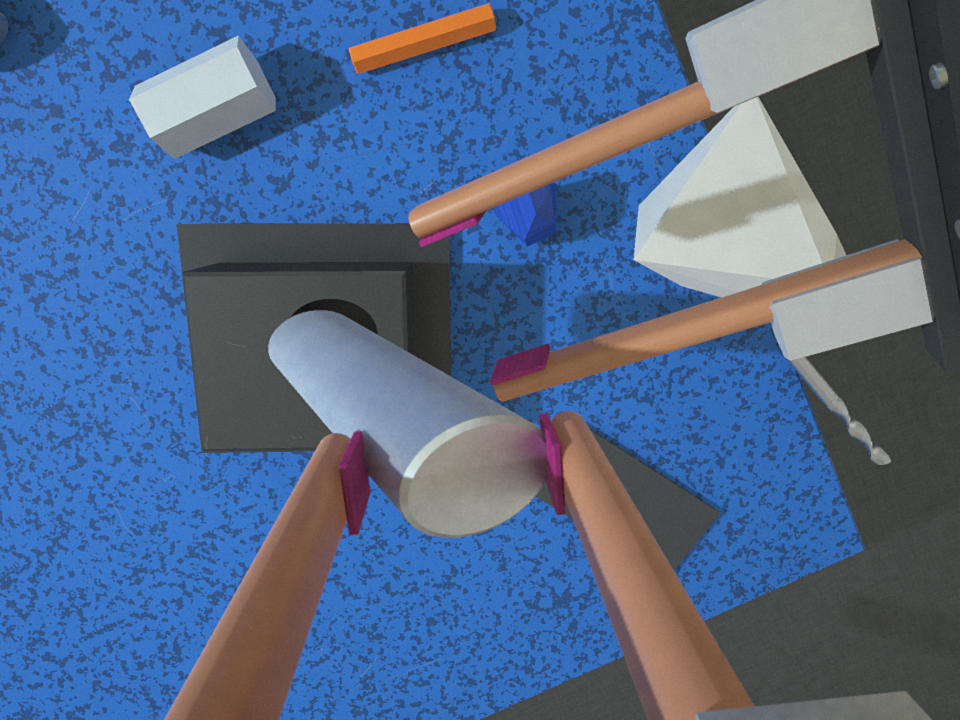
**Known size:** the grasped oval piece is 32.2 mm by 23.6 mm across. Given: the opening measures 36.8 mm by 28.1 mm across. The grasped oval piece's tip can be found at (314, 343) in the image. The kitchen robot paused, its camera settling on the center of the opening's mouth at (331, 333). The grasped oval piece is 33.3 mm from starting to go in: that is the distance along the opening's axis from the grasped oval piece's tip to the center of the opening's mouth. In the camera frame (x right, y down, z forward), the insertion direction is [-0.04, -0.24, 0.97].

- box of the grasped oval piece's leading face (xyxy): [271, 313, 354, 372]
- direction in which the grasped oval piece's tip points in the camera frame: [-0.47, -0.22, 0.86]
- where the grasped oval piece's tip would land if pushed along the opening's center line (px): (331, 325)

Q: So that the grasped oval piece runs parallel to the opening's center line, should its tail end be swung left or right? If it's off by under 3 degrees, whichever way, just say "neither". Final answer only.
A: left

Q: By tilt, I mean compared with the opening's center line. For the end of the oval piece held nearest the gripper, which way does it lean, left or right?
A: right

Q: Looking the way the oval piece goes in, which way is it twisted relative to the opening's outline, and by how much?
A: Counterclockwise, 5°

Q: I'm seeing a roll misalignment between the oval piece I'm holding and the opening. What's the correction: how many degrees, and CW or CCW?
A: 5° CW

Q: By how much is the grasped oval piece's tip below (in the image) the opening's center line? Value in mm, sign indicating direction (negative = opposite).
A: -3.1

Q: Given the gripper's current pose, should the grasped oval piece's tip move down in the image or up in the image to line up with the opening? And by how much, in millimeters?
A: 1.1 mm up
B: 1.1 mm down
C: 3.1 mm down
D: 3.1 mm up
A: C

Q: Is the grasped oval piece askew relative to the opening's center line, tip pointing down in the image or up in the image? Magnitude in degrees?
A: 1 degree up
